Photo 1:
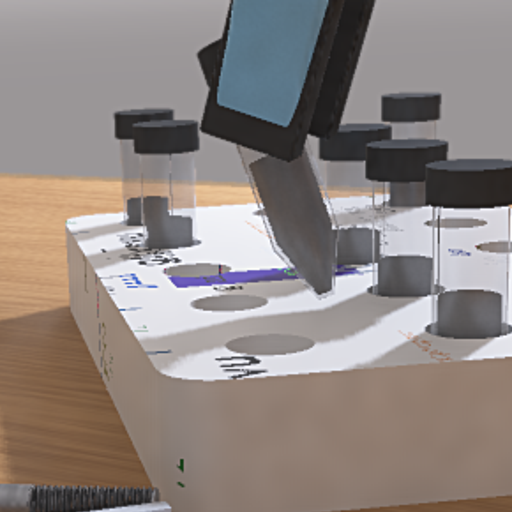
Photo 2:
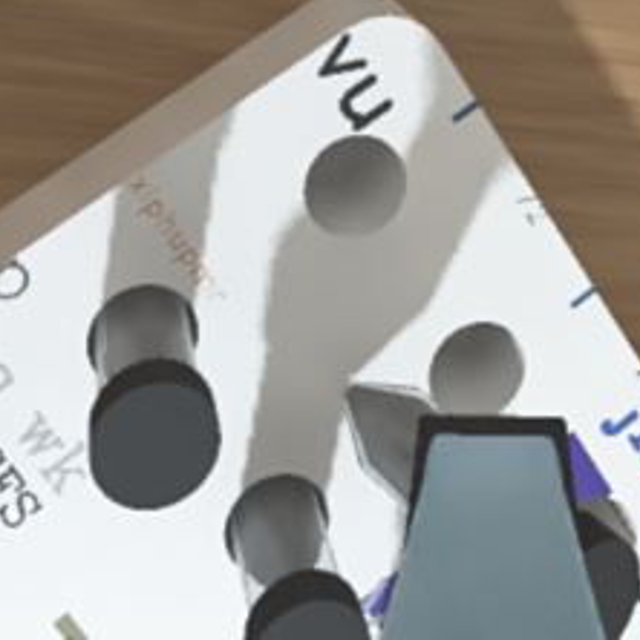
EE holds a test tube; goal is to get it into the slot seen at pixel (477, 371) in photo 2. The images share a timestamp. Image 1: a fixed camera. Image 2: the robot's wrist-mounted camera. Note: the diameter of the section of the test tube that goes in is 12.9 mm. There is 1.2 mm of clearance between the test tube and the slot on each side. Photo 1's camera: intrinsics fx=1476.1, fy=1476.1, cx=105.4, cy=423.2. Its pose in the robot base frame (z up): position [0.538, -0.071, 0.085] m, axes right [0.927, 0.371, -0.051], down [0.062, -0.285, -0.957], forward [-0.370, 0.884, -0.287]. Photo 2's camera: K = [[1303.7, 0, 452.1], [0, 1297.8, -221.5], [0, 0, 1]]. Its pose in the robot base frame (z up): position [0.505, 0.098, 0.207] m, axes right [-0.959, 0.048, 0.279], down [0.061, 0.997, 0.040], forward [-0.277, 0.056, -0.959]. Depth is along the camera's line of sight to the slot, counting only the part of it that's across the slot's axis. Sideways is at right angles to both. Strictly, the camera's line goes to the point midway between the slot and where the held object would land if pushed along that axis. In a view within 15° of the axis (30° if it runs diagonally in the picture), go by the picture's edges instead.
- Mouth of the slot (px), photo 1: (228, 302)
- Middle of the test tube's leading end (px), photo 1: (326, 296)
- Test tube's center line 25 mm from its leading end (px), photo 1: (281, 170)
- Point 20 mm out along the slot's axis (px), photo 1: (225, 200)
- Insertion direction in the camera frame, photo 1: [0.05, 0.96, 0.29]
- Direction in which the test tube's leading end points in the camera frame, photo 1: [0.34, 0.94, 0.05]
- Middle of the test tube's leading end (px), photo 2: (350, 391)
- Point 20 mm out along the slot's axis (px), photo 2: (521, 442)
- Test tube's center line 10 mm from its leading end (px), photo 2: (389, 426)
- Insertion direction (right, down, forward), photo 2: [-0.28, -0.04, 0.96]
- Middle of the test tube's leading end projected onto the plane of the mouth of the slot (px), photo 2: (346, 383)
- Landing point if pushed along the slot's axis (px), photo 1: (326, 308)

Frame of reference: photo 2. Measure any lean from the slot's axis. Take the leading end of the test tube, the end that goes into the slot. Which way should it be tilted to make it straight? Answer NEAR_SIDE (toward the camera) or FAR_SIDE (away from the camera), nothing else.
FAR_SIDE

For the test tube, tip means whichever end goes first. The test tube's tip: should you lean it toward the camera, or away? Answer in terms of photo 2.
away

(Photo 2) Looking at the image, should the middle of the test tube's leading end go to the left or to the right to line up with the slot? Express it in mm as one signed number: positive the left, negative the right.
-17.5

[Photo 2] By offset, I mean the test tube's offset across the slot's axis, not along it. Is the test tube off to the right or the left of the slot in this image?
The left

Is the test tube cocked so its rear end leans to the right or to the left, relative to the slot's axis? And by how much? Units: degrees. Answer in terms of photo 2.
Right, 17°

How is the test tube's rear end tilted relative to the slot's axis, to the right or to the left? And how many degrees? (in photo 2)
Right, 17°

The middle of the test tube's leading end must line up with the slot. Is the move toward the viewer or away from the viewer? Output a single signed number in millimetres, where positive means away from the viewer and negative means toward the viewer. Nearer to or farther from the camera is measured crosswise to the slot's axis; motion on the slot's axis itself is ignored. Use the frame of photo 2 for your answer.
+9.6

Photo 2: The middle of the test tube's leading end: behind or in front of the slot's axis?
In front

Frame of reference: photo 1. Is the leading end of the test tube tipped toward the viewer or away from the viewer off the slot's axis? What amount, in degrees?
Toward, 12°
